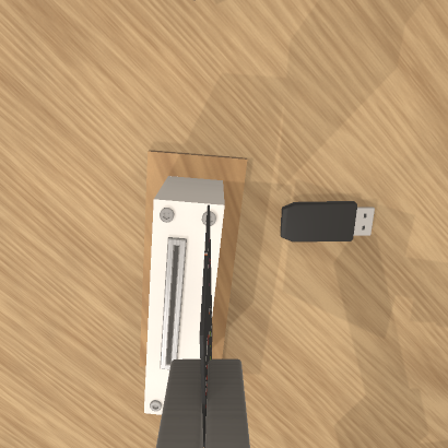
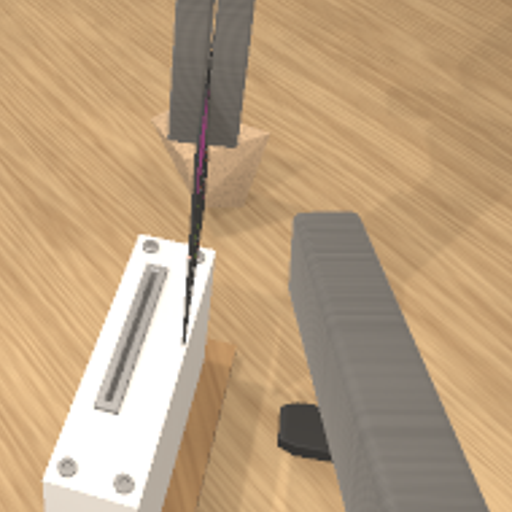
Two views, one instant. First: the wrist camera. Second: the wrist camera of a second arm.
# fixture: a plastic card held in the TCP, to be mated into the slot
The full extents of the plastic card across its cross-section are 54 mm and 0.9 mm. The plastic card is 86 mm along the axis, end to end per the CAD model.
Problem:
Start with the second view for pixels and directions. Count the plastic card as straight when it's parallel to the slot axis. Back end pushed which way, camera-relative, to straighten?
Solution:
Away from the camera.

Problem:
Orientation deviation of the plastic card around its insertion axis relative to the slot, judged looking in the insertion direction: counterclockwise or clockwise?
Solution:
counterclockwise

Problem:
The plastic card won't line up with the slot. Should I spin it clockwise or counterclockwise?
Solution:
Spin it 6.7° clockwise.

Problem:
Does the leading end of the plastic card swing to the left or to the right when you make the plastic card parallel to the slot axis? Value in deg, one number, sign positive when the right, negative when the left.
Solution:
-0.7

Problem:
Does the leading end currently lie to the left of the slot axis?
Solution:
No

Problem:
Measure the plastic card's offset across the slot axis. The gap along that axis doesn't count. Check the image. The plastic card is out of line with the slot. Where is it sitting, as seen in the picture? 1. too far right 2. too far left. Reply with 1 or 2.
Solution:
1

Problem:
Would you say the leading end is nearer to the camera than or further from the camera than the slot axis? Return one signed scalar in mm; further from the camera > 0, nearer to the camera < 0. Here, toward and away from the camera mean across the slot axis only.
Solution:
+17.2

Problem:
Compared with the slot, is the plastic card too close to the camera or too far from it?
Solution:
Too far
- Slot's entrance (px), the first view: (172, 309)
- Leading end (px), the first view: (210, 273)
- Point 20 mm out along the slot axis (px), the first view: (167, 329)
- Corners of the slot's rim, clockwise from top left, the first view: (174, 247), (178, 247), (170, 364), (166, 363)
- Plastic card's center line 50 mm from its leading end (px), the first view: (207, 346)
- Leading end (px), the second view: (193, 275)
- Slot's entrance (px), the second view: (133, 330)
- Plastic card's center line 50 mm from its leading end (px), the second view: (201, 169)
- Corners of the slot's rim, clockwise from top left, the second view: (152, 270), (157, 271), (111, 399), (105, 398)
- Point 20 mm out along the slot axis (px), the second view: (134, 288)
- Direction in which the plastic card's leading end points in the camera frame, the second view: [0.05, 0.69, 0.72]
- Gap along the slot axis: 9.3 mm
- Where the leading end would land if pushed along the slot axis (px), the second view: (191, 294)
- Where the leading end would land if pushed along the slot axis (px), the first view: (210, 265)

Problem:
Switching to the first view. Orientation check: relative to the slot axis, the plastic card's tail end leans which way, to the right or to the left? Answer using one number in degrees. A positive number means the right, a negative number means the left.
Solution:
+0.8

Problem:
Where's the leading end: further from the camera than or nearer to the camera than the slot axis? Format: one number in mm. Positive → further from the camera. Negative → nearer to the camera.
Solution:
-21.2

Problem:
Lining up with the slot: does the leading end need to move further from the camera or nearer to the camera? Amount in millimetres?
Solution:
Further, 21.2 mm
